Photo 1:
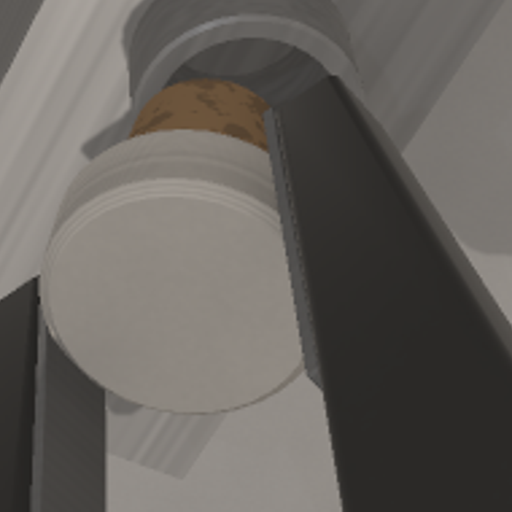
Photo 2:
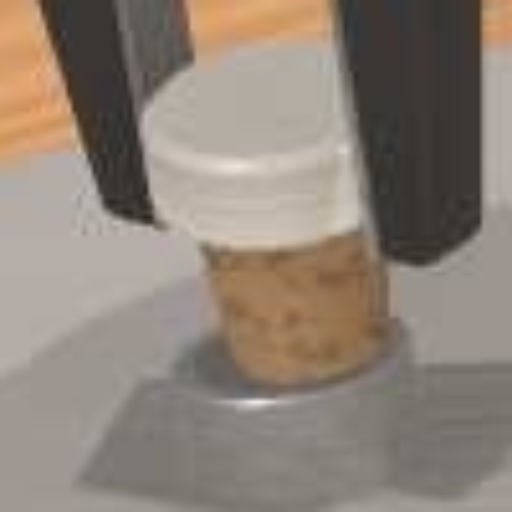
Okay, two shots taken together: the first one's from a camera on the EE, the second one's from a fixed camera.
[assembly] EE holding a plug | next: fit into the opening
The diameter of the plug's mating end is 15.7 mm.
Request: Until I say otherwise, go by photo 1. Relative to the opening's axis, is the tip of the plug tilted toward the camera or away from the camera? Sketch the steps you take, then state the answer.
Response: Tip at x=209, y=147
20 mm back along its center line: x=185, y=280
If it were straight, that would be at x=224, y=285
The difference has a component of 8.0 px toward the camera
At about 10.47 px/mm, that's 8.0 / 10.47 = 0.8 mm
Its rear end leans asin(0.8 / 20) = 2° that way, so its tip points away from the camera
Final answer: away
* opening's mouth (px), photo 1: x=248, y=121
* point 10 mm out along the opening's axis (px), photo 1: x=258, y=183
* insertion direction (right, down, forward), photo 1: [0.01, -0.52, 0.86]
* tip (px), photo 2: x=310, y=337
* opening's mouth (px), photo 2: x=290, y=349
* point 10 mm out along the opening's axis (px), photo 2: x=272, y=243
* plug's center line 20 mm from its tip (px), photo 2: x=278, y=136
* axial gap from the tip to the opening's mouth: 2.2 mm
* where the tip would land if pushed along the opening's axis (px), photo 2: x=314, y=361
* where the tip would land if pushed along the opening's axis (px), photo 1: x=207, y=134
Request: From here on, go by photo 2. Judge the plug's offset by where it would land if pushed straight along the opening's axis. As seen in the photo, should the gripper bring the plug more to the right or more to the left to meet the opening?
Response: It should bring it more to the left.
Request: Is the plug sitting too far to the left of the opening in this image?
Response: No
